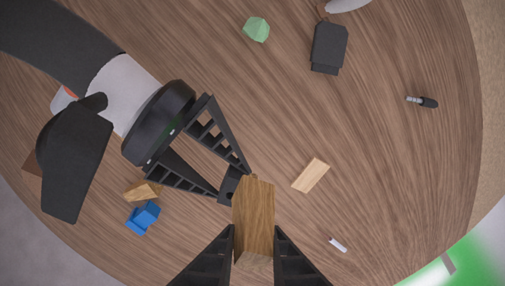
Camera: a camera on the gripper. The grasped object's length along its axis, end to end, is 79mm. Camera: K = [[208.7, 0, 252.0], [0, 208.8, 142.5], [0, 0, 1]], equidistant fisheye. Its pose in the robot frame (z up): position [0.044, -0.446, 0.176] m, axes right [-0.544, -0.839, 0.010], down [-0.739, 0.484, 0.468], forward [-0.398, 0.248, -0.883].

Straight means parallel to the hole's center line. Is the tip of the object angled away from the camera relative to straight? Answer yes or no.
yes

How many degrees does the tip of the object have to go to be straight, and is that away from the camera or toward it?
4°, toward the camera

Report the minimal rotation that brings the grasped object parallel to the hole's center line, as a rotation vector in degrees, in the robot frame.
[-3, -3, 0]

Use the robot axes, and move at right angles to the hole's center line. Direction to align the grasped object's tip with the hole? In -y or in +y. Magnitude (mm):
+y, 27.3 mm

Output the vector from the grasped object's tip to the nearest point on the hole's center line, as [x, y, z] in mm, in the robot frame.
[-7.2, 27.3, -0.3]

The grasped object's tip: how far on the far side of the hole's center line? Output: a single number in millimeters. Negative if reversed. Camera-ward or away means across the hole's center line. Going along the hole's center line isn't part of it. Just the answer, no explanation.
-22.8

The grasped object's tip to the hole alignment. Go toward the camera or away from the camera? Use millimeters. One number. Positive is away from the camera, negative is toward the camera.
22.8

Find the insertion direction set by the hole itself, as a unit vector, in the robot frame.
[-0.03, -0.02, -1.00]

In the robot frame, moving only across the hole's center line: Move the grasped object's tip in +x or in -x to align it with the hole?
-x

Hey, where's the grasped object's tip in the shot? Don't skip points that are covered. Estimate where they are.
(252,176)

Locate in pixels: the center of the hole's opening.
(230,195)

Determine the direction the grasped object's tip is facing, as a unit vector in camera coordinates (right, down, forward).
[0.00, -0.39, 0.92]

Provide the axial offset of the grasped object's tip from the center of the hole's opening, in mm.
0.4 mm

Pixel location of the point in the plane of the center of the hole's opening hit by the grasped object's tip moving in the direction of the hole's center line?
(252,176)

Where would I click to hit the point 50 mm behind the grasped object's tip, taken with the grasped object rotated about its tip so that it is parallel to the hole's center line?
(251,226)
